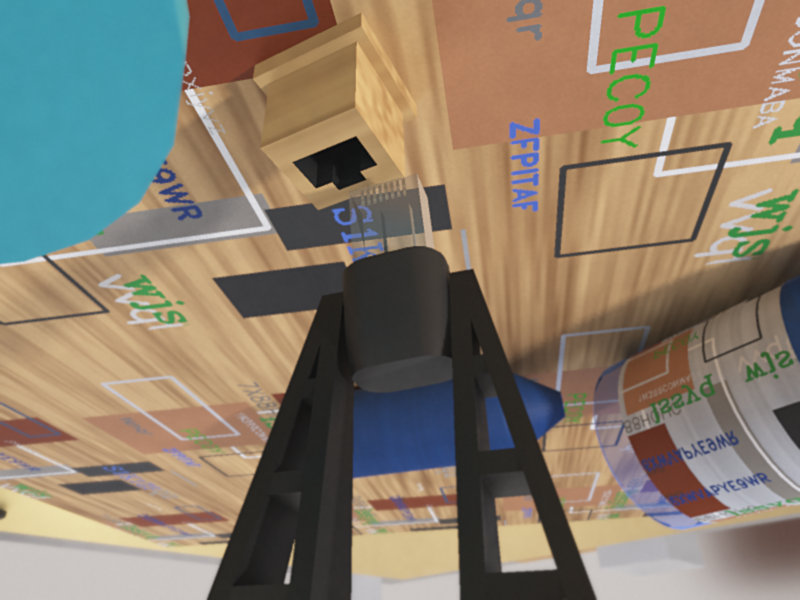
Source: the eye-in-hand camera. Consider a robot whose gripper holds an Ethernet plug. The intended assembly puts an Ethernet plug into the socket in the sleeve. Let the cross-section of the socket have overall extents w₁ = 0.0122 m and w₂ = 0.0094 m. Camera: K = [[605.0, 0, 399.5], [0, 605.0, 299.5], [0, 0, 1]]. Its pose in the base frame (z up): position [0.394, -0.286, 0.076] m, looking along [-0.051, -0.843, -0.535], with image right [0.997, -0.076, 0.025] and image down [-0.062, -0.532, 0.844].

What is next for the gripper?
Swing the Ethernet plug's back end 4° left and 3° towards the camera, pivoting on its leading end. Roll it 9° counterclockwise, as seen from its back end. Shift the Ethernet plug 8.9 mm left and 2.2 mm towards the camera. Then push it straight in.
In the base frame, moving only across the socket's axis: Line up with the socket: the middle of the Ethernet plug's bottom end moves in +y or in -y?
+y
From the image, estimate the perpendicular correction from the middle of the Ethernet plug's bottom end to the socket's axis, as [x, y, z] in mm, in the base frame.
[-8.5, 3.4, 0.0]
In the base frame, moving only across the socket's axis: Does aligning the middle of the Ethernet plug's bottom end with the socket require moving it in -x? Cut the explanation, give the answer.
yes
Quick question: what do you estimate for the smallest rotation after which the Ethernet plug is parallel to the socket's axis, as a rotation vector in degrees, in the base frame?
[-4, -3, 0]
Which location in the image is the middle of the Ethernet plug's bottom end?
[388, 193]
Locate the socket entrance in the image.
[335, 163]
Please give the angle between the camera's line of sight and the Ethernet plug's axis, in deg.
51°
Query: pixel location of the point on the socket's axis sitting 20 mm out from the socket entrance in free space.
[330, 261]
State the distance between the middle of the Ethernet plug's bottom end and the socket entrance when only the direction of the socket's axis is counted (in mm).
4.4 mm
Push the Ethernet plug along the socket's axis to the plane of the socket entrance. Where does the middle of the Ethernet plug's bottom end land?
[388, 174]
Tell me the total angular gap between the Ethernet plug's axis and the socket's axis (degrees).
5°
